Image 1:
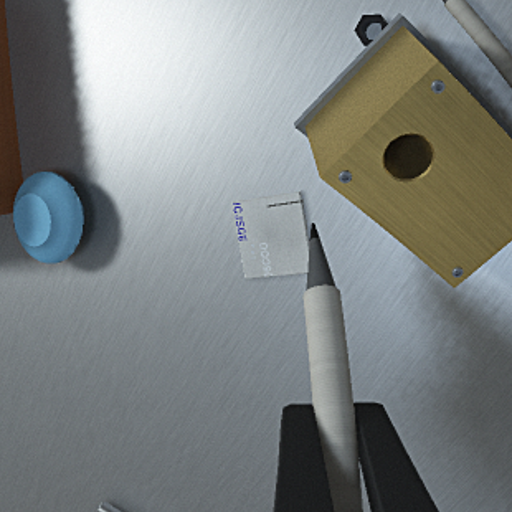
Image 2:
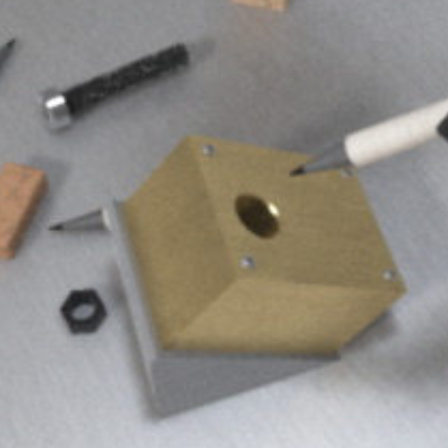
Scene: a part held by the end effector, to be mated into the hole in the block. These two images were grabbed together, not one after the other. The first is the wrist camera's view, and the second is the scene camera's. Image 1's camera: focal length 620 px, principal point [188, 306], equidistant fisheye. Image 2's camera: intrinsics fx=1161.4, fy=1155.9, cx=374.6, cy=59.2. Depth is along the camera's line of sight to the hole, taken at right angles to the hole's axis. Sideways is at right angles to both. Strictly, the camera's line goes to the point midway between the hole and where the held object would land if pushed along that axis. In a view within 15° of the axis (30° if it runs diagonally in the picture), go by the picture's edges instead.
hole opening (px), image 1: [408, 158]
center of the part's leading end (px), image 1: [313, 224]
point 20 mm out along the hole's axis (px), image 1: [427, 191]
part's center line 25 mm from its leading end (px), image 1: [324, 318]
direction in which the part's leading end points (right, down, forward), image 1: [0.00, -0.88, 0.47]
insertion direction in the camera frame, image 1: [0.04, -0.65, 0.76]
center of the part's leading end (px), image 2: [290, 174]
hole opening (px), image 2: [258, 215]
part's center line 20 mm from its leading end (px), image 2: [357, 149]
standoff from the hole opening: 42.0 mm
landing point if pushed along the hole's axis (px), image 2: [196, 266]
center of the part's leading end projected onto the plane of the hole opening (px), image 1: [294, 146]

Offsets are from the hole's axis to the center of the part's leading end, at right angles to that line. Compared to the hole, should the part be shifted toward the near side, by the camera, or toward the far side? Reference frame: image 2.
Toward the far side, 35.7 mm.

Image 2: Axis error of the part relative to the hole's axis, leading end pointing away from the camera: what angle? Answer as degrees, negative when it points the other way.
-1.9

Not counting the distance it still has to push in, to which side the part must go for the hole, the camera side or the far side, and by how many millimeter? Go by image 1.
To the far side, 18.3 mm.

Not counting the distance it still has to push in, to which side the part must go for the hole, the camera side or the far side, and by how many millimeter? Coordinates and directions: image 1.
To the far side, 18.3 mm.
